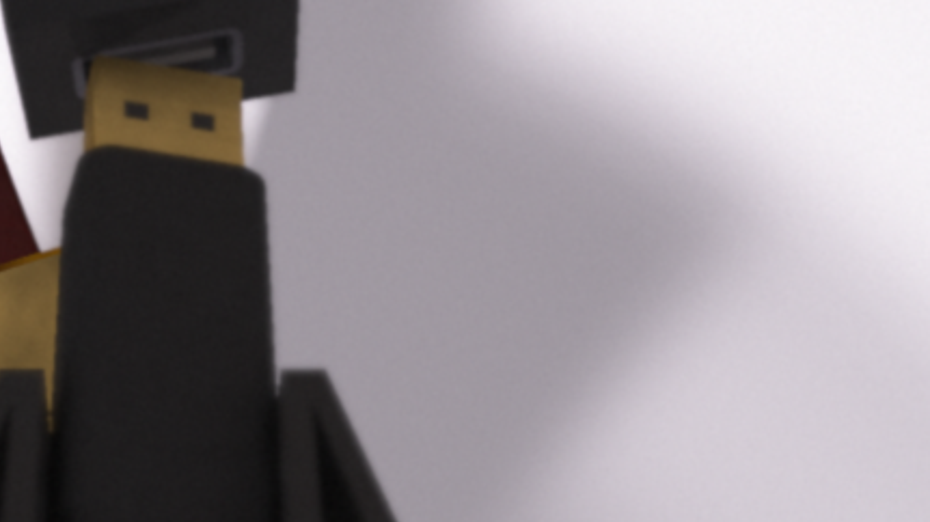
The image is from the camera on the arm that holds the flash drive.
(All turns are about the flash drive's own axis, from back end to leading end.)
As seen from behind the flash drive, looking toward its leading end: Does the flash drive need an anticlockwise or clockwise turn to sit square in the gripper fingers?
Anticlockwise
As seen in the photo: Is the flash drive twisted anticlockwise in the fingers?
No
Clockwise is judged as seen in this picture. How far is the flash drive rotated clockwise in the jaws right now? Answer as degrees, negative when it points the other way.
+13
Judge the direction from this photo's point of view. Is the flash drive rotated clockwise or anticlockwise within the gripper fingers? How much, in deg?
Clockwise, 13°
